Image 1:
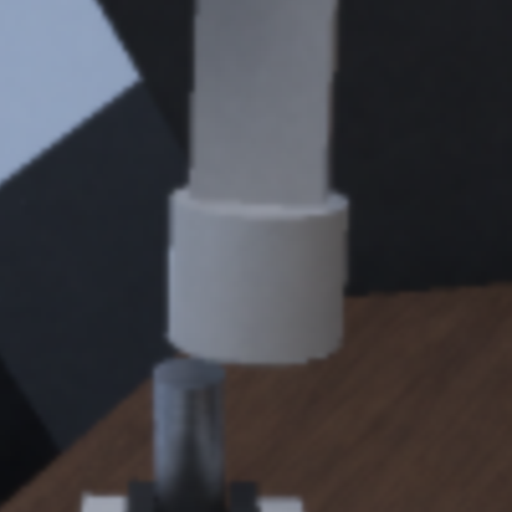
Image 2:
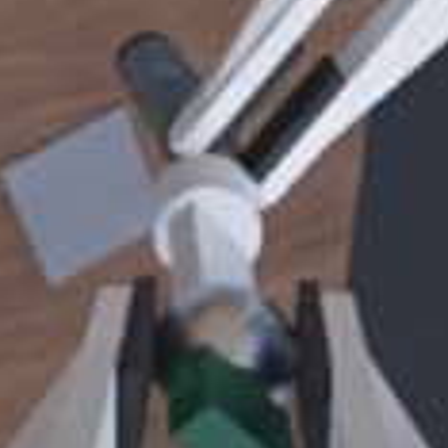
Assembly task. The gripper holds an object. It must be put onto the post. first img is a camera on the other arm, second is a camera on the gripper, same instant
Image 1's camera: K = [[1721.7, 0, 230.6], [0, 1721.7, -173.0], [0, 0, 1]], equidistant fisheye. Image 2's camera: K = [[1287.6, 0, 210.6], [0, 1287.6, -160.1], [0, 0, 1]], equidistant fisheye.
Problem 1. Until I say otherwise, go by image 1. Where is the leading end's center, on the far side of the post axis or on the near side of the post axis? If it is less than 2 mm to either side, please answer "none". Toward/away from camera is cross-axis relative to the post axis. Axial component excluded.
Far side
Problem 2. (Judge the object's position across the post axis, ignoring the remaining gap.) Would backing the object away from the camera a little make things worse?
Yes
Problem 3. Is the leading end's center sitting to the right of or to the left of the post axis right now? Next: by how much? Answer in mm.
Right, 5 mm
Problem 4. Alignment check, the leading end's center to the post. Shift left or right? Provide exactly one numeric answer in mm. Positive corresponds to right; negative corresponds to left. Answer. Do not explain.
-5
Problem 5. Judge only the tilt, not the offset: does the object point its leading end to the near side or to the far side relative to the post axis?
Near side
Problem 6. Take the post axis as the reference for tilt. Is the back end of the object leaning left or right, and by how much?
Right, 2°
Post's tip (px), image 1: [189, 372]
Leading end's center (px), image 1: [254, 341]
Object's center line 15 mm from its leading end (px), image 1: [261, 149]
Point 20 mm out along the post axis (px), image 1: [187, 122]
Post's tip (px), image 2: [242, 198]
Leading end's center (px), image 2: [202, 198]
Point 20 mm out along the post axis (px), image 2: [278, 250]
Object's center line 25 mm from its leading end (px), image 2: [214, 288]
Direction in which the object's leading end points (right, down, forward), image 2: [-0.06, -0.15, 0.99]
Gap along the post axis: 1 mm
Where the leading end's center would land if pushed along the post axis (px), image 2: [201, 195]
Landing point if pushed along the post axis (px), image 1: [254, 356]
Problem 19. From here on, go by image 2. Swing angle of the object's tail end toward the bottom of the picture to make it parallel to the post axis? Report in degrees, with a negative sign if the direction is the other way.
-6
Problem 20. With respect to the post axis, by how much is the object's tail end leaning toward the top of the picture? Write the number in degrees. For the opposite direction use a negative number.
-6
